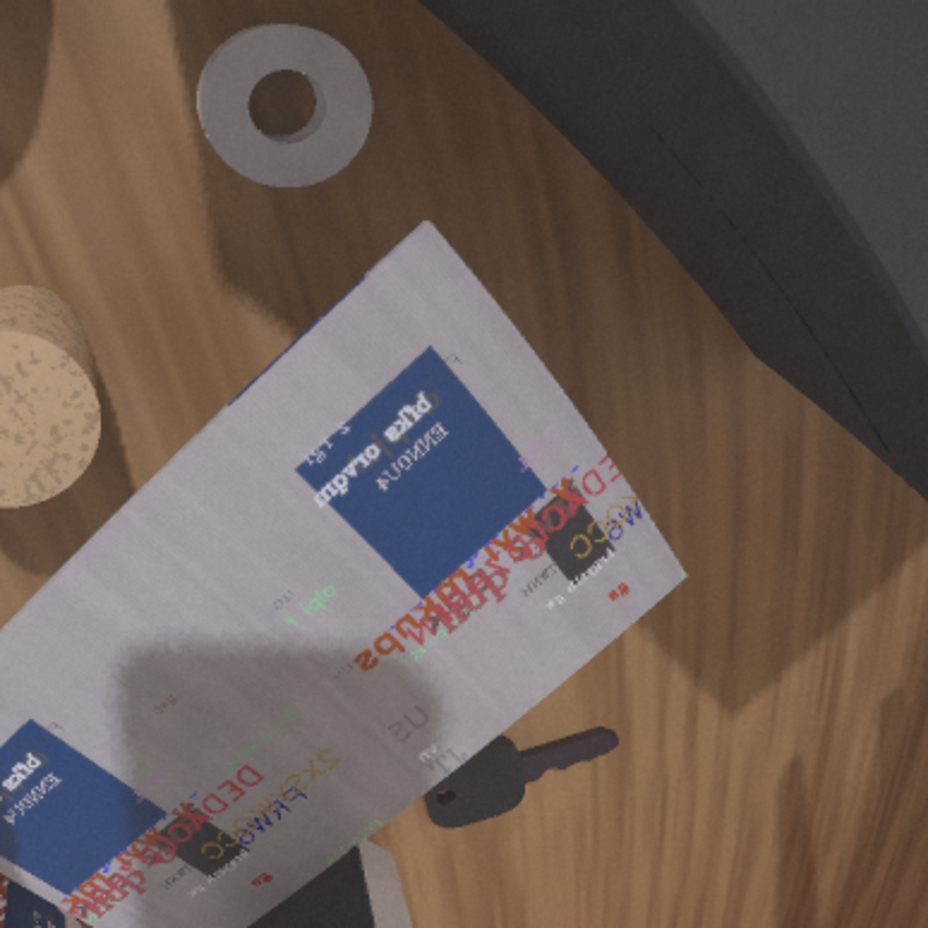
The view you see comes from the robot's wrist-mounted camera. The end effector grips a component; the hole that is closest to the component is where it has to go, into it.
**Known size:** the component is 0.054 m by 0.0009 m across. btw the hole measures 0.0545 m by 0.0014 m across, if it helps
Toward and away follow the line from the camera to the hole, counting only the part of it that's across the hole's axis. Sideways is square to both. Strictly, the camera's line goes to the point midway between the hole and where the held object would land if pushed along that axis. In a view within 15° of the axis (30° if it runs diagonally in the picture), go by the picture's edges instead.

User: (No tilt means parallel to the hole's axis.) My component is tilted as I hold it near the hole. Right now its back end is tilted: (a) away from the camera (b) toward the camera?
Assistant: b

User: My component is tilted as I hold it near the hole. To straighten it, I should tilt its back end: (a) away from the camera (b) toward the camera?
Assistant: a

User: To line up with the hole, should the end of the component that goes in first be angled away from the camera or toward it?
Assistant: toward

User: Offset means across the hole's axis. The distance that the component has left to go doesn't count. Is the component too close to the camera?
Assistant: Yes.

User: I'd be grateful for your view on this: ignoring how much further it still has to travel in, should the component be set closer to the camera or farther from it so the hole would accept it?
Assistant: farther

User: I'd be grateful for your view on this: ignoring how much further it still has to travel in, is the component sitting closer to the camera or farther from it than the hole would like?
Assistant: closer

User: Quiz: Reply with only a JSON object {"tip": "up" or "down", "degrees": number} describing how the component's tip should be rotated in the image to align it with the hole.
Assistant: {"tip": "up", "degrees": 3.0}

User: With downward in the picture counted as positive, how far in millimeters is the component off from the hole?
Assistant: -7 mm

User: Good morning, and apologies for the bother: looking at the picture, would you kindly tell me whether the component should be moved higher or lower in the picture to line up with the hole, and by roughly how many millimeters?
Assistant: Lower, by 7 mm
